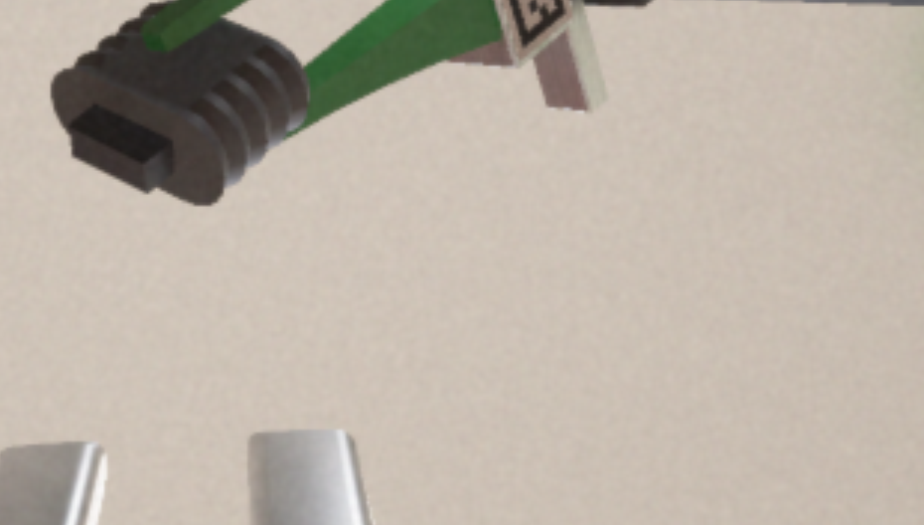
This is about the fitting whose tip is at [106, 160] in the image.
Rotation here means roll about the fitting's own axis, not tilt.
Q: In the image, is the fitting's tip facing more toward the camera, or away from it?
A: toward
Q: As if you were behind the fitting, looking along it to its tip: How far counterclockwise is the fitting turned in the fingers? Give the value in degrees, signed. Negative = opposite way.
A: 22.9
